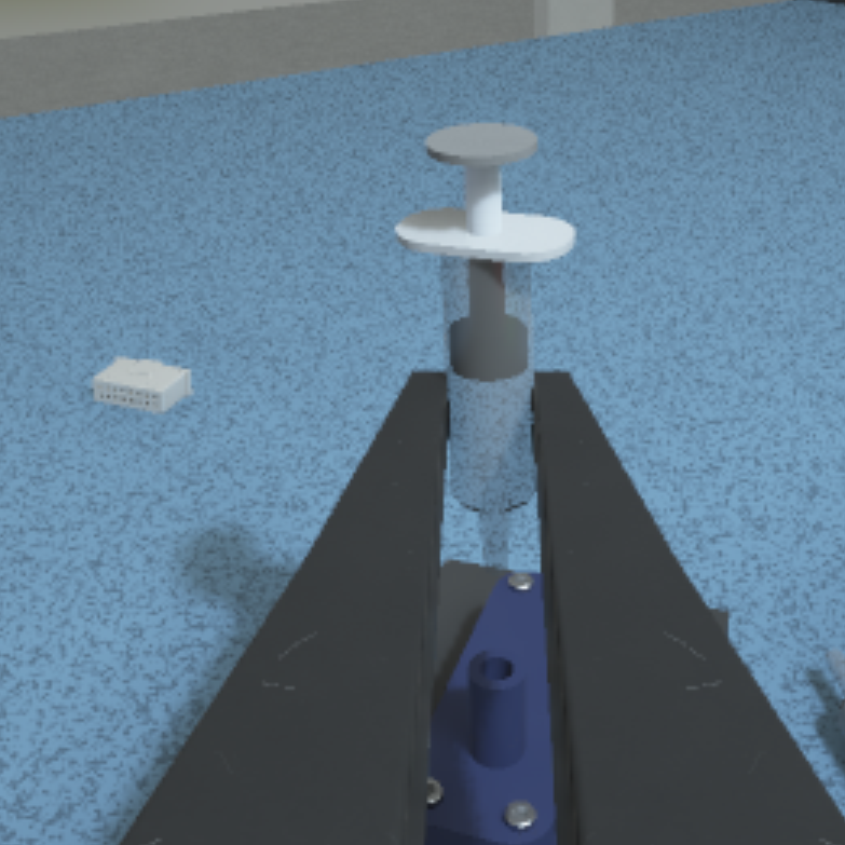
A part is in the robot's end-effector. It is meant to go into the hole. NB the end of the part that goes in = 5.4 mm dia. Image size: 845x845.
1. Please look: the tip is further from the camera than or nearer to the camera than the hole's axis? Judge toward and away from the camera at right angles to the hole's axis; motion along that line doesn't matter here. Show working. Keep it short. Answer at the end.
Tip at (496, 567), hole at (497, 668)
Gap along the axis ≈ 17.8 mm
Pushed straight in, it lands at (496, 651)
Its miss has a component of 16.9 px further from the camera
Scale that way ≈ 3.89 px/mm
Offset = 16.9 / 3.89 = 4.3 mm
Answer: further
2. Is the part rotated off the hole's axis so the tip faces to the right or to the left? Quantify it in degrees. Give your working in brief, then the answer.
Tip at (496, 567)
50 mm back along its center line: (487, 310)
If it were straight, that would be at (496, 307)
The difference has a component of 9.4 px to the left
At about 6.14 px/mm, that's 9.4 / 6.14 = 1.5 mm
Its top leans asin(1.5 / 50) = 2° that way, so its tip points to the right
Answer: right, 2°
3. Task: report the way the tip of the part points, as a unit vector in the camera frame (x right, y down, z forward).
[0.03, 0.95, 0.32]
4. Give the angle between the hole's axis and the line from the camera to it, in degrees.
50°
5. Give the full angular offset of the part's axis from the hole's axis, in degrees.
2°
